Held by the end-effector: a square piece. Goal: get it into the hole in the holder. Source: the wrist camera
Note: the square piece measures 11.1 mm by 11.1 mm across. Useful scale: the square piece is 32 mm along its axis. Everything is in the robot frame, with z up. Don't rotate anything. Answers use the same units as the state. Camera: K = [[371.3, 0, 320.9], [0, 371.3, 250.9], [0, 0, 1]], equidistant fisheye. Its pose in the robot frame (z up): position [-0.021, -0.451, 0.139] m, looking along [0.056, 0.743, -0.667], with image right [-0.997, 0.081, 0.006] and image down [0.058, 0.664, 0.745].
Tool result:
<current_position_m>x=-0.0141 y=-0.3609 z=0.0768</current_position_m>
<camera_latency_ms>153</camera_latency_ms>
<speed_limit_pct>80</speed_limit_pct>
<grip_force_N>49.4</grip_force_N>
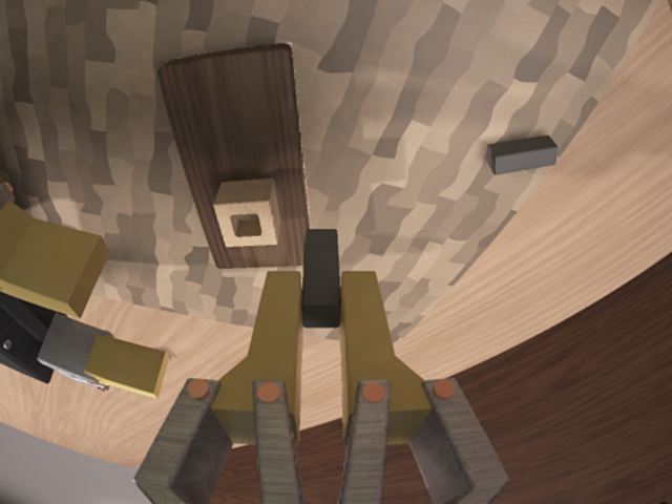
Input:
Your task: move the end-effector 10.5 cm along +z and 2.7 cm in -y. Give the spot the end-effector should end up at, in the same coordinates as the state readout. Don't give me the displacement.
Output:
x=-0.0141 y=-0.3879 z=0.1818
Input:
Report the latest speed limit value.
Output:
80%
